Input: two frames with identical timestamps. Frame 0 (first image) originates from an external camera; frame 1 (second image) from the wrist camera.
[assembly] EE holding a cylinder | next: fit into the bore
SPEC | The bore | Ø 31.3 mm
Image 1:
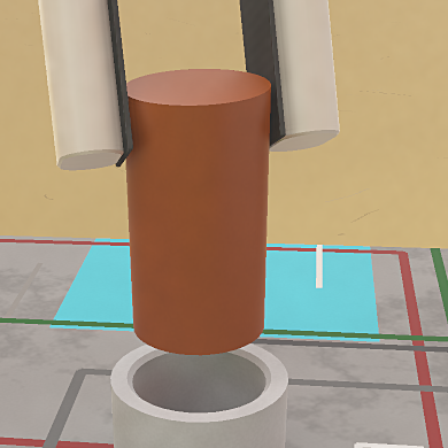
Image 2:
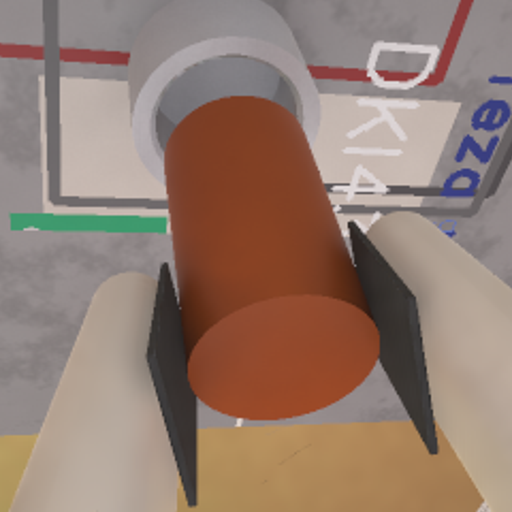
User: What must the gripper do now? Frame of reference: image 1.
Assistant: It's lined up and straight, so slide it straight in.
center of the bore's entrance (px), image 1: [198, 375]
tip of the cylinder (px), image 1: [198, 324]
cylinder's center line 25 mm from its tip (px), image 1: [197, 219]
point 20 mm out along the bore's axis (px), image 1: [198, 297]
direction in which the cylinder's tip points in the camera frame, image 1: [0.04, 0.86, 0.51]
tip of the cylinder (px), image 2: [236, 159]
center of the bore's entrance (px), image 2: [227, 126]
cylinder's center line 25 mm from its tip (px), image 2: [255, 240]
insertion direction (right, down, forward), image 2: [-0.15, -0.68, 0.72]
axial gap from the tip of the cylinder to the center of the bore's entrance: 13.2 mm
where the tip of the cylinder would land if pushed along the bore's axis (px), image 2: [227, 124]
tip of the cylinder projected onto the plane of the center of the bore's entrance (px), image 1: [198, 375]
